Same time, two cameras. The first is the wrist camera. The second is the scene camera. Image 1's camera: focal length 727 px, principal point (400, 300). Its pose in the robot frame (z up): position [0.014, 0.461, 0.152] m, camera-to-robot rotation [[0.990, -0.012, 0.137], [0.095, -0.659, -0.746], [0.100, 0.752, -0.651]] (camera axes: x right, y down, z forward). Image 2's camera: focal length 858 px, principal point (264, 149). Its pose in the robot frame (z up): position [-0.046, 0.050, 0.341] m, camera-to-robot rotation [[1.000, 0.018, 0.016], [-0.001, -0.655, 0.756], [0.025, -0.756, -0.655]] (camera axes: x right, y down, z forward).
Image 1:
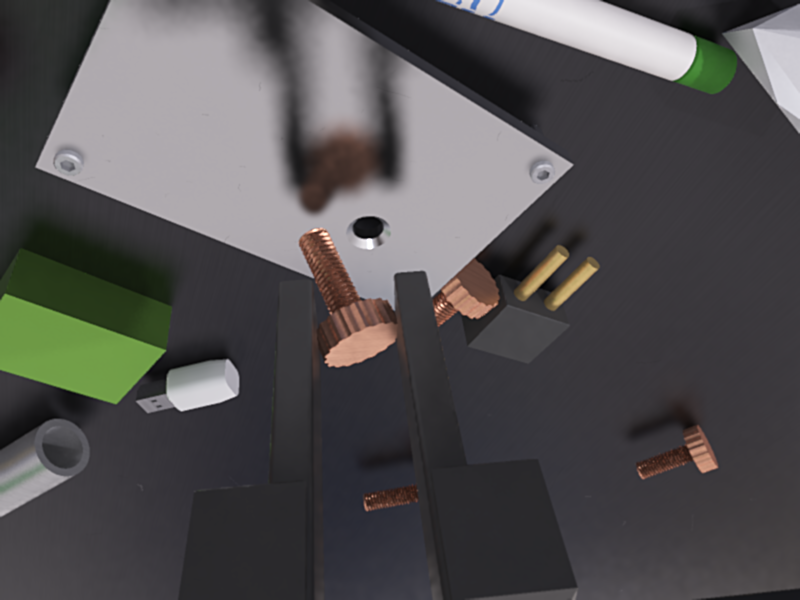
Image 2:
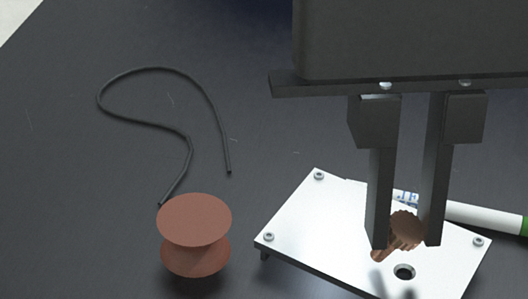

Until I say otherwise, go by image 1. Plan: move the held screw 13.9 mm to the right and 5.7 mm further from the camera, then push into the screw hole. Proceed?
Not yet. Swing the held screw's tail end 19° to the left and 16° nearer to the camera, pivoting on its tip. Then make that move, and slide it straight in.
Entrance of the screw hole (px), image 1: (368, 232)
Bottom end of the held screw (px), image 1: (312, 237)
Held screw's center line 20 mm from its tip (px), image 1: (345, 305)
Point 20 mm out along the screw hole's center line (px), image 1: (374, 290)
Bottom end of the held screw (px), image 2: (376, 255)
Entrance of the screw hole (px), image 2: (404, 271)
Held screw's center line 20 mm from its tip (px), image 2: (396, 237)
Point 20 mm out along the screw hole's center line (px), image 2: (410, 244)
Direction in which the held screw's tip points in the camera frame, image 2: [-0.38, 0.53, 0.76]
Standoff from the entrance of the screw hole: 6.4 mm
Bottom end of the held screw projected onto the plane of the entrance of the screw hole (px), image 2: (375, 264)
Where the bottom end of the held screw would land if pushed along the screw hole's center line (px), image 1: (312, 219)
